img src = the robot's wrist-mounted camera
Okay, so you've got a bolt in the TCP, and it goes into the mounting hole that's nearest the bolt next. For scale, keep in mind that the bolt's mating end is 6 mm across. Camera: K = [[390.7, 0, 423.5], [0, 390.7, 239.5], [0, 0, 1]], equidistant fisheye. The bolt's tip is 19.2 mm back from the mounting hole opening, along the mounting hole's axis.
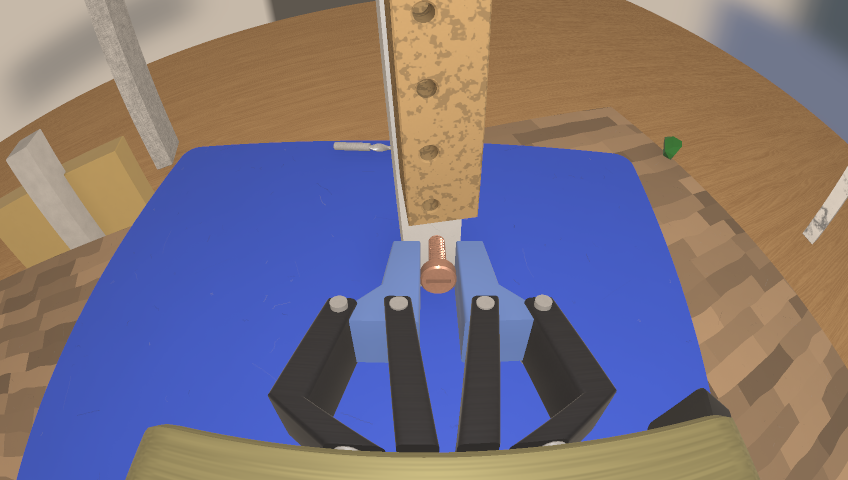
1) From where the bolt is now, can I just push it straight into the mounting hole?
No. Tilt the bolt's tail end 6° right and 15° farther from the camera, pivoting on its leading end. Move the bolt 1.0 mm right and 1.0 mm farther from the camera. Then push it straight in.
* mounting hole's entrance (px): (430, 206)
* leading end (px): (436, 241)
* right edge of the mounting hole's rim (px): (438, 204)
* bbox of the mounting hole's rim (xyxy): [422, 200, 438, 212]
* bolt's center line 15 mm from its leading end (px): (437, 267)
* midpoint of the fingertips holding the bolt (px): (437, 262)
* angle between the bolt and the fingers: 0°
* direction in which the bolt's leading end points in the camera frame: [0.00, -0.56, 0.83]
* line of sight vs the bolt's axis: 35°
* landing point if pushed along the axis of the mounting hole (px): (427, 204)
